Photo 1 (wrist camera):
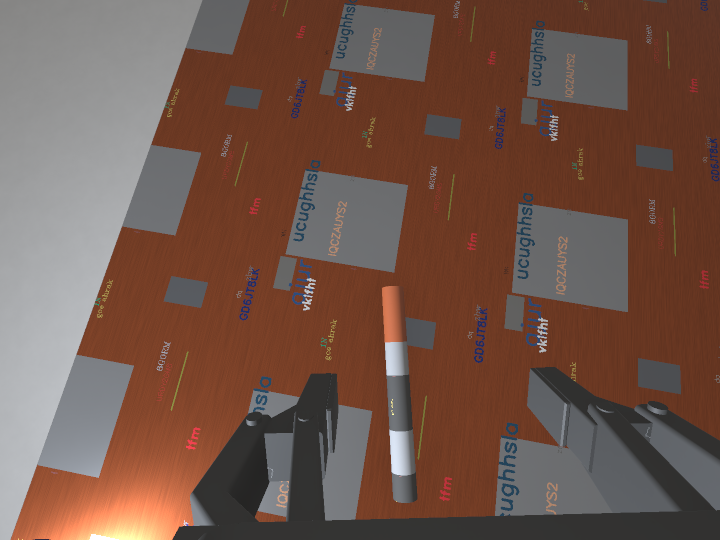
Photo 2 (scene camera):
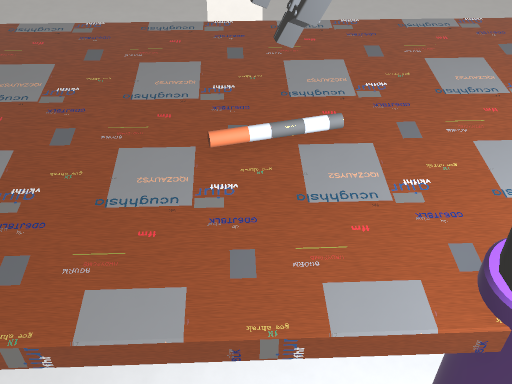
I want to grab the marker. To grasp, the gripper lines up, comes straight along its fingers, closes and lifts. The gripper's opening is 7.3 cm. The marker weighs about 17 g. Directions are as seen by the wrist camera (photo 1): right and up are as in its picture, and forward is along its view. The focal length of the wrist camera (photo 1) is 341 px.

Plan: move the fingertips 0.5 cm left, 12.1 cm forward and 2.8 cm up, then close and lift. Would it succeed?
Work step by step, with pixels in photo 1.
Open fingertips: [341, 295] and [440, 292]
Their height above the table: 1.1 cm
Way in: clear.
The fingers overlap it by 0.9 cm from their tips.
Width at the pads: 1.5 cm
Once gripped, the pads press on it about 5° from head-on.
Weight: about 17 g
Center of mass: [398, 385]
The pads can hold that.
Answer: Yes
